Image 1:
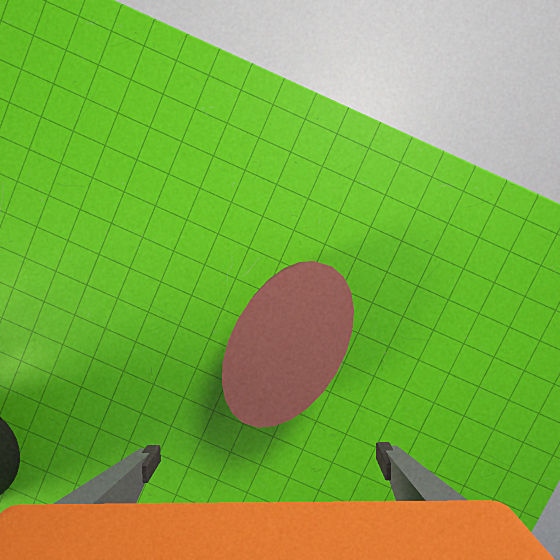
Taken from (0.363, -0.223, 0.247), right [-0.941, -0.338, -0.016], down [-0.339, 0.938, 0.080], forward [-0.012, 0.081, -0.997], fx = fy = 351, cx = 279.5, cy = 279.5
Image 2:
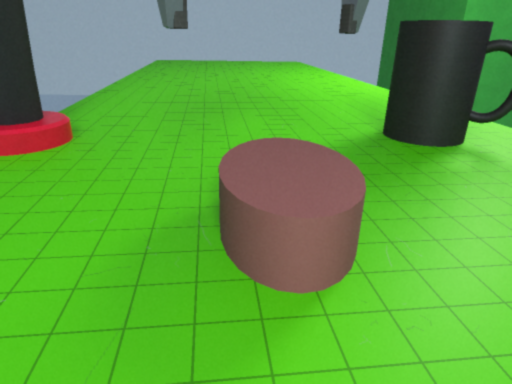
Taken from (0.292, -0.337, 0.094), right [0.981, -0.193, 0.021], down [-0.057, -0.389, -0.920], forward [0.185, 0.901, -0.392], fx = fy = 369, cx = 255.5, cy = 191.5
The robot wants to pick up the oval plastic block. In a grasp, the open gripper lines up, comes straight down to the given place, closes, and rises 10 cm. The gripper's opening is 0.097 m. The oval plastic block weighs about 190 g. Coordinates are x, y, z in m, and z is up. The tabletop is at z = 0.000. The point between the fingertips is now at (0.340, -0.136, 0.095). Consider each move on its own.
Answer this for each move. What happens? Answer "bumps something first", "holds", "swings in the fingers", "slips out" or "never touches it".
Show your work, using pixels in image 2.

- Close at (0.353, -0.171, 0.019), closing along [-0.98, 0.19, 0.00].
Open fingertips: (213, 193) and (402, 196)
Their height above the table: 0.019 m
Way in: clear.
The fingers overlap it by 0.015 m from their tips.
Width at the pads: 0.069 m
Once gripped, the pads press on it head-on.
Weight: about 190 g
Center of mass: (287, 197), 0.002 m horizontally from the middle of where it's gripped
The pads can hold that.
Answer: holds

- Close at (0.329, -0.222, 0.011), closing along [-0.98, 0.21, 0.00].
Open fingertips: (165, 263) and (415, 271)
Their height above the table: 0.011 m
Way in: clear.
The fingers overlap it by 0.022 m from their tips.
They meet a corner or a slope.
That's too steep for friction to hold.
Answer: slips out

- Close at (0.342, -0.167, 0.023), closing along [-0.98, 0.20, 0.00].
Open fingertips: (191, 183) and (380, 187)
Their height above the table: 0.023 m
Way in: clear.
The fingers overlap it by 0.011 m from their tips.
Width at the pads: 0.069 m
Once gripped, the pads press on it head-on.
Weight: about 190 g
Center of mass: (287, 197), 0.002 m horizontally from the middle of where it's gripped
The pads can hold that.
Answer: holds

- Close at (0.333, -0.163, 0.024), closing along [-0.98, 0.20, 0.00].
Open fingertips: (172, 179) and (360, 183)
Their height above the table: 0.024 m
Way in: clear.
The fingers overlap it by 0.009 m from their tips.
Width at the pads: 0.069 m
Once gripped, the pads press on it head-on.
Weight: about 190 g
Center of mass: (287, 197), 0.003 m horizontally from the middle of where it's gripped
The pads can hold that.
Answer: holds

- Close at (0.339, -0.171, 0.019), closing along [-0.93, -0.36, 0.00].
Open fingertips: (193, 216) and (351, 178)
Their height above the table: 0.019 m
Way in: clear.
The fingers overlap it by 0.014 m from their tips.
Width at the pads: 0.077 m
Once gripped, the pads press on it about 15° from head-on.
Weight: about 190 g
Center of mass: (287, 197), 0.003 m horizontally from the middle of where it's gripped
The pads can hold that.
Answer: holds

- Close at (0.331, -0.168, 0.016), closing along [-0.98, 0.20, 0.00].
Open fingertips: (170, 198) and (359, 202)
Their height above the table: 0.016 m
Way in: clear.
The fingers overlap it by 0.018 m from their tips.
Width at the pads: 0.069 m
Once gripped, the pads press on it head-on.
Weight: about 190 g
Center of mass: (287, 197), 0.003 m horizontally from the middle of where it's gripped
The pads can hold that.
Answer: holds
